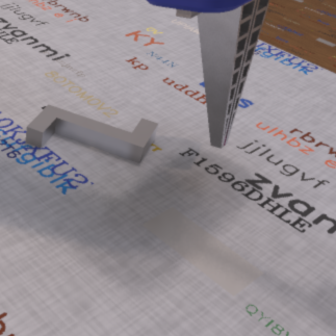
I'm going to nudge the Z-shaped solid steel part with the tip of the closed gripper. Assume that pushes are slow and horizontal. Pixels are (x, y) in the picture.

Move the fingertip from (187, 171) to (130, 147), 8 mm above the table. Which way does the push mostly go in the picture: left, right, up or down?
left

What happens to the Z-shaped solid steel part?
It slides along with almost no turn.
